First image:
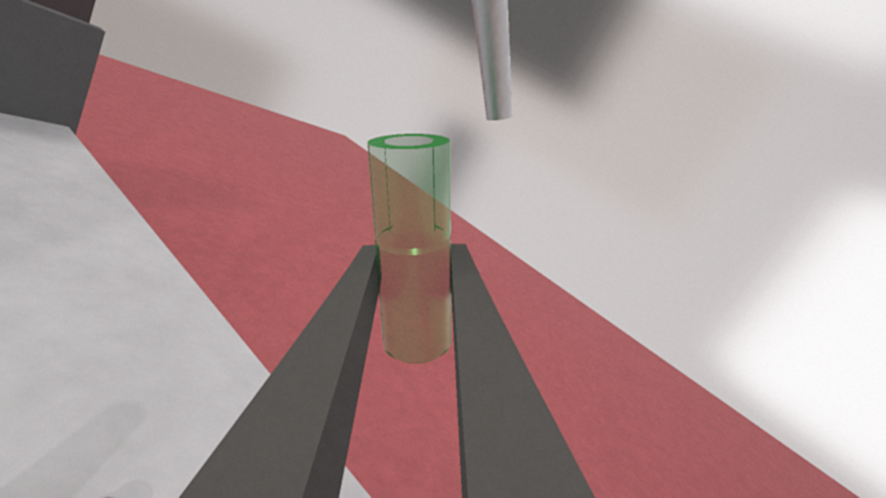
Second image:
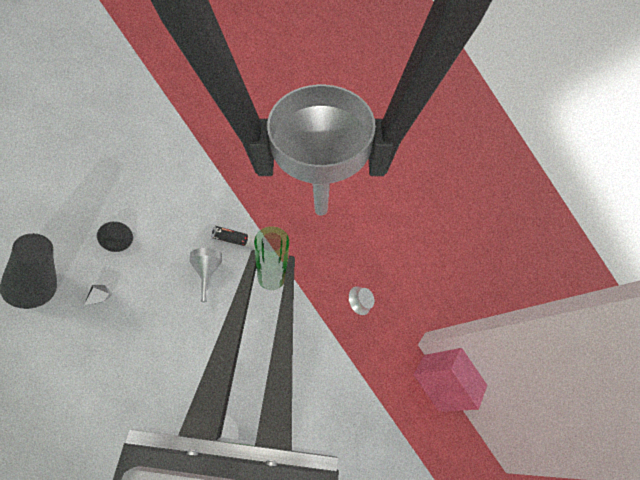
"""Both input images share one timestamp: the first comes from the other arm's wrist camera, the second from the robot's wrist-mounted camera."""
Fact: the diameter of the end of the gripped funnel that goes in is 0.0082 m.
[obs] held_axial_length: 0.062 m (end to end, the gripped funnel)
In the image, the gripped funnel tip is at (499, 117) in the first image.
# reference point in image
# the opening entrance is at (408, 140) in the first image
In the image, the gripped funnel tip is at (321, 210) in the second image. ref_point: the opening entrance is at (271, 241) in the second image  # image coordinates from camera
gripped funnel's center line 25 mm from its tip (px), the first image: (490, 6)
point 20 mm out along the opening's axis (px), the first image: (404, 35)
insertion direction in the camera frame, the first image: [0.01, 0.91, 0.41]
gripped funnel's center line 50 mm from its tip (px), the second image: (321, 145)
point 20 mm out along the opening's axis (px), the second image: (272, 222)
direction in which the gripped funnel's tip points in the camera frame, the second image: [0.00, 0.44, 0.90]
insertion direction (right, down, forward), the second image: [-0.12, 0.43, 0.89]
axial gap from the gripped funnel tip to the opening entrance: 1.2 mm
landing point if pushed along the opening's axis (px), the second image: (320, 211)
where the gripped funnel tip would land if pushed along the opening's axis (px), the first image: (499, 122)
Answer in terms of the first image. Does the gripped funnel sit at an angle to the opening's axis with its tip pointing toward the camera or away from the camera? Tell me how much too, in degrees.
away, 1.0°
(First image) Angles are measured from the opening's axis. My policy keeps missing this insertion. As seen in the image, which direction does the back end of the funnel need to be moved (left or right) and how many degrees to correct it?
Right, 7.0 degrees
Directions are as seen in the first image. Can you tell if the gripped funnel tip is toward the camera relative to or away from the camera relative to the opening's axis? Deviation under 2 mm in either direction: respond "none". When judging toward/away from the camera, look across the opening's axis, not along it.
away
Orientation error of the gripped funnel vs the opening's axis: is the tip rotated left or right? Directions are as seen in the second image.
right
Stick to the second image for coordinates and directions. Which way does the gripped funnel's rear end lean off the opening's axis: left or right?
left
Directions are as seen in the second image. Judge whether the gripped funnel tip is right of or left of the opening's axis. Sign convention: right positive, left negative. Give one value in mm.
22.2
